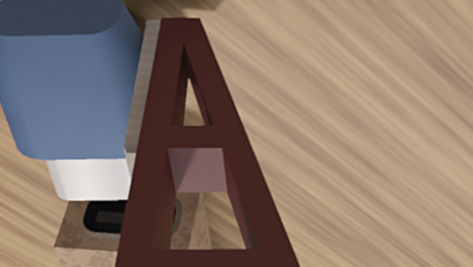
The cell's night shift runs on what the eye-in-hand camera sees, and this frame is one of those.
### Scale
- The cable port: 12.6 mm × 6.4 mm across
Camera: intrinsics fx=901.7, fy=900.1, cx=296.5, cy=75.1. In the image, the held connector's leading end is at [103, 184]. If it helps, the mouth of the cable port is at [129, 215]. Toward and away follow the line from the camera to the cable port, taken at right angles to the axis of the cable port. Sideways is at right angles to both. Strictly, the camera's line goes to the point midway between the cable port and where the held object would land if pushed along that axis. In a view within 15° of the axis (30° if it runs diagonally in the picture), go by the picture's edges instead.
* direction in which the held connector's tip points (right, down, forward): [0.03, 0.73, 0.69]
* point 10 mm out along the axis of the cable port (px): [117, 170]
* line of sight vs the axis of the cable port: 36°
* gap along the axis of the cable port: 8.7 mm
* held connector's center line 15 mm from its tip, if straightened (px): [81, 107]
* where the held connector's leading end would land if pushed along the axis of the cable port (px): [114, 222]
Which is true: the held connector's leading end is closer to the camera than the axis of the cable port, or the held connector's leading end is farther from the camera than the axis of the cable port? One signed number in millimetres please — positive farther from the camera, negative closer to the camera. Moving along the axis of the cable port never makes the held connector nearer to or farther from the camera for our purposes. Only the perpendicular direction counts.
-0.4
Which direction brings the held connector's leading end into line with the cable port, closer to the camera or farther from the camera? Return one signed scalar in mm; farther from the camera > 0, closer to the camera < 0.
0.4
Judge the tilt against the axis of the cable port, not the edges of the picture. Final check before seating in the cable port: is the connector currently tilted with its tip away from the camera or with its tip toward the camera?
It is tilted with its tip 3° toward the camera.
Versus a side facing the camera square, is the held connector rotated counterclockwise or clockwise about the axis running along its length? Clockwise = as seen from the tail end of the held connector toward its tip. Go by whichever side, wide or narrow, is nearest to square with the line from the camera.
clockwise
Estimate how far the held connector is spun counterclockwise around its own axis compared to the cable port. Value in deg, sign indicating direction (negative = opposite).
5
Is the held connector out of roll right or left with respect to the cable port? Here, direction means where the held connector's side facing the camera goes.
right
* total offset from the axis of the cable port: 2.2 mm
